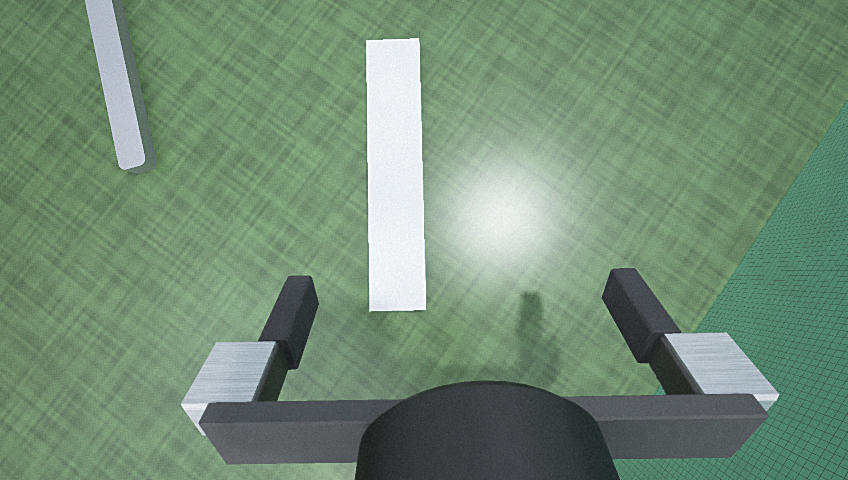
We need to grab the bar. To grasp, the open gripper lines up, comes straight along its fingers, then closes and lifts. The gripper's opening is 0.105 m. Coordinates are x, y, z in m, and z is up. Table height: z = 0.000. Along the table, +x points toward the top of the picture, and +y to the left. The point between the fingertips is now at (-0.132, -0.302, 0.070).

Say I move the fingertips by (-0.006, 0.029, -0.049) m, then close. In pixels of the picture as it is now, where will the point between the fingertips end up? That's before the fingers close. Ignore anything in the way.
(394, 295)

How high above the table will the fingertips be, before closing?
0.021 m

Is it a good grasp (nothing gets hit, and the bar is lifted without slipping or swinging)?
No

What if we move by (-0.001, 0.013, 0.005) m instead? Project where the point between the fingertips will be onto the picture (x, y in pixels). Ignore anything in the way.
(423, 290)

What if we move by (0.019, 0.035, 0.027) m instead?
(348, 227)

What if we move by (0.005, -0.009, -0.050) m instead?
(469, 273)

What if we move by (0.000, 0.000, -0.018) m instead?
(456, 285)

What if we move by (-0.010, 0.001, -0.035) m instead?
(452, 305)

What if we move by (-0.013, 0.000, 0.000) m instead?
(459, 324)

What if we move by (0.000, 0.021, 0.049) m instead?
(387, 295)

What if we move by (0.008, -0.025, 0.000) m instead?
(527, 263)
